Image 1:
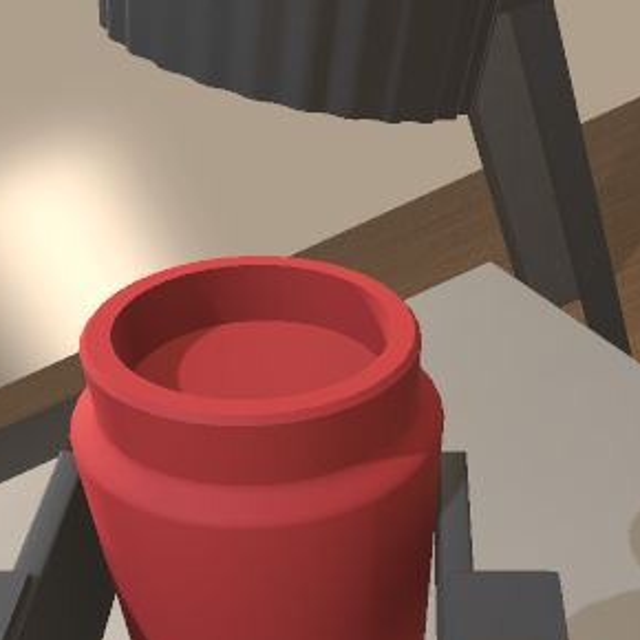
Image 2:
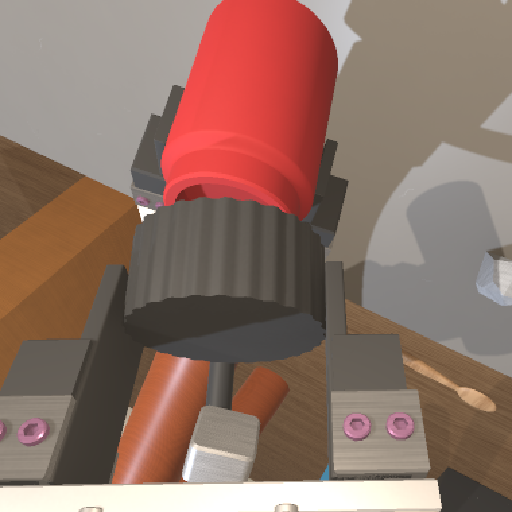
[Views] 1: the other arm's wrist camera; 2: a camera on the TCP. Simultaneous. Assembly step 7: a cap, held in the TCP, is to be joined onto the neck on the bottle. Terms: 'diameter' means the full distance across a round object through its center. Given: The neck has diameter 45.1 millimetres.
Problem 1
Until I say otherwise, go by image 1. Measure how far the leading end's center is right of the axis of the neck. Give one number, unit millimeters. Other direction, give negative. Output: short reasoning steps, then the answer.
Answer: Leading end at (297, 56), neck at (254, 323)
Gap along the axis ≈ 26.0 mm
Pushed straight on, it lands at (306, 245)
Its miss has a component of 56.7 px right
Scale that way ≈ 6.91 px/mm
Offset = 56.7 / 6.91 = 8.2 mm
Final answer: +8.2
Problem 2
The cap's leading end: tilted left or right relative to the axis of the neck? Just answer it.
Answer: left
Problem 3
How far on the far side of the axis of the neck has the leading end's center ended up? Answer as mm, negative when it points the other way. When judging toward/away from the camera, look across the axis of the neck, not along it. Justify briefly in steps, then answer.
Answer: Image 1: leading end at (297, 56), neck at (254, 323)
Image 2: leading end at (232, 252), neck at (229, 219)
Let g be the gap along the axis, d the offset away from image 1's camera, and s the offset to the right in image 1
s ≈ 8.2 mm
In image 1 it looks 34.6 mm out along the axis: 0.89 g + 0.46 d - 0.02 s = 34.6
In image 2 it looks 8.3 mm out along the axis: 0.85 g - 0.51 d - 0.11 s = 8.3
Solving: g = 26.0 mm, d = 25.3 mm
Final answer: +25.3
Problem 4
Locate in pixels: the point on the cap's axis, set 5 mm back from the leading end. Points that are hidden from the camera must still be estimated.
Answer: (301, 14)
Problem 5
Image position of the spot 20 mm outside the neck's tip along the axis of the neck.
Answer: (239, 167)
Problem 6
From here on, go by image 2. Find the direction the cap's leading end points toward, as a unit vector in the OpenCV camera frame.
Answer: [-0.02, -0.94, 0.34]
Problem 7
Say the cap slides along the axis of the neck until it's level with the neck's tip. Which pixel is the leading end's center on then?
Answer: (251, 175)
